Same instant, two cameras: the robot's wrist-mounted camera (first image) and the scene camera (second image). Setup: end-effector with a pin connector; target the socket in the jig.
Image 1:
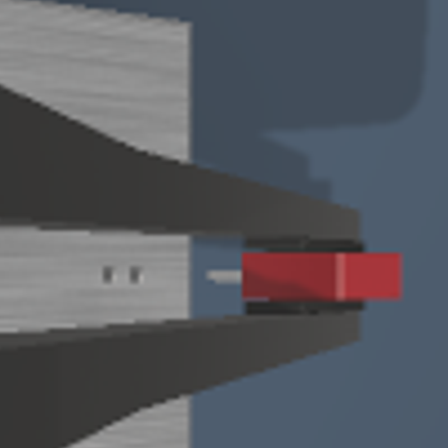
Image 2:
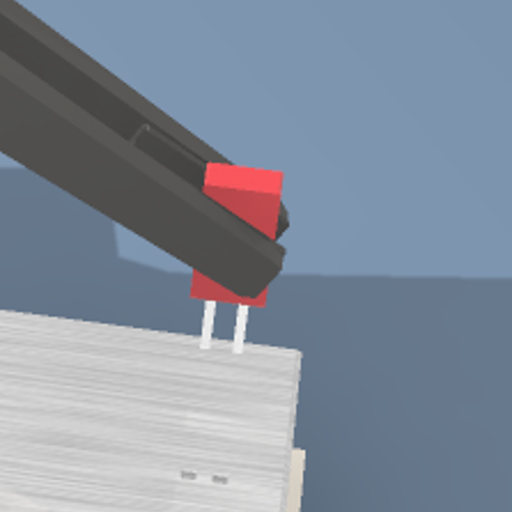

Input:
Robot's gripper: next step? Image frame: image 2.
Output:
It's lined up and straight, so slide it straight in.
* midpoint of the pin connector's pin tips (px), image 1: (225, 275)
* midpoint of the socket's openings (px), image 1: (123, 274)
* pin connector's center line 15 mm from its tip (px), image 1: (325, 275)
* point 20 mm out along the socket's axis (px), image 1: (244, 275)
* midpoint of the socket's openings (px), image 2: (204, 476)
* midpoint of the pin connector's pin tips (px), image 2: (221, 348)
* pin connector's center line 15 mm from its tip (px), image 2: (237, 229)
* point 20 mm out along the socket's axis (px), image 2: (224, 326)
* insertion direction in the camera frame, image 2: [-0.08, 0.82, 0.57]
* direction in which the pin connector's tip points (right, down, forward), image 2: [-0.08, 0.82, 0.57]
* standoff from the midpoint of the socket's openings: 17.1 mm
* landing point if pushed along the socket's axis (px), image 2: (204, 476)
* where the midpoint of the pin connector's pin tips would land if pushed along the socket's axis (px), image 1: (123, 274)

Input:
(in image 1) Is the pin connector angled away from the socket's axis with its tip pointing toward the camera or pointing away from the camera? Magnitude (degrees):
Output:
0.0°

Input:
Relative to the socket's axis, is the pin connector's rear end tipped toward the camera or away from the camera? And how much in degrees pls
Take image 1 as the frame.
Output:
0.0°
